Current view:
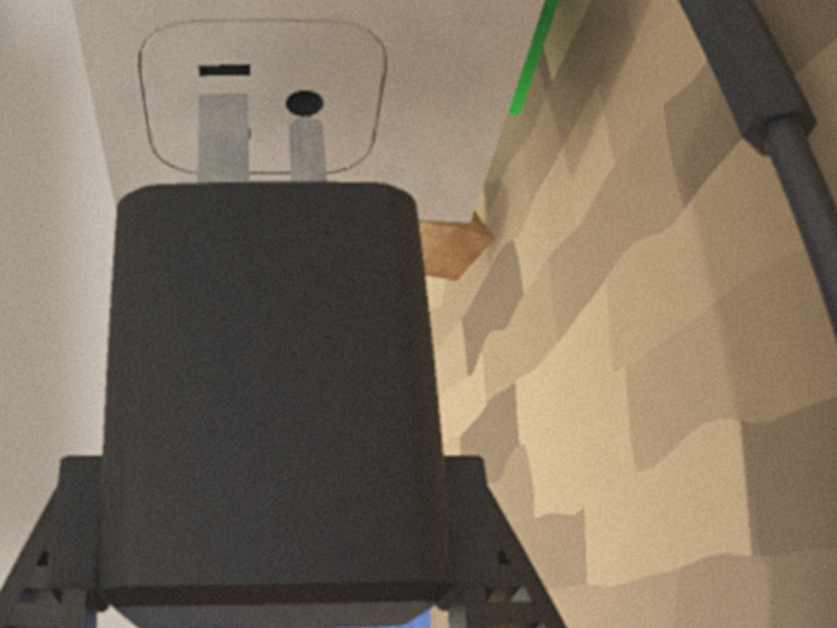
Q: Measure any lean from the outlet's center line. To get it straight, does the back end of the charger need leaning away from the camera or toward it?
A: Toward the camera
